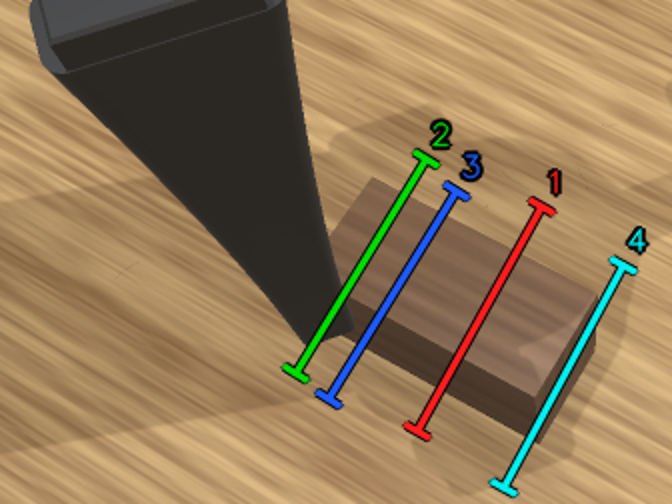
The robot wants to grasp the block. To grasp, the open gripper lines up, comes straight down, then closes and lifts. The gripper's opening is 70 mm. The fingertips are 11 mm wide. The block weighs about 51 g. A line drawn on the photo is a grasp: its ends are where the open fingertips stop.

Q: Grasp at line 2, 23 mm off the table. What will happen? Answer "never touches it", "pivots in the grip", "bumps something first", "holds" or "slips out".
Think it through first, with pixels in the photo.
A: Open fingertips: (295, 373) and (426, 159)
Way in: clear.
The fingers overlap it by 18 mm from their tips.
Width at the pads: 31 mm
Once gripped, the pads press on it head-on.
Weight: about 51 g
Center of mass: (457, 313), 31 mm horizontally from the middle of where it's gripped
The pads can hold that.
Answer: holds
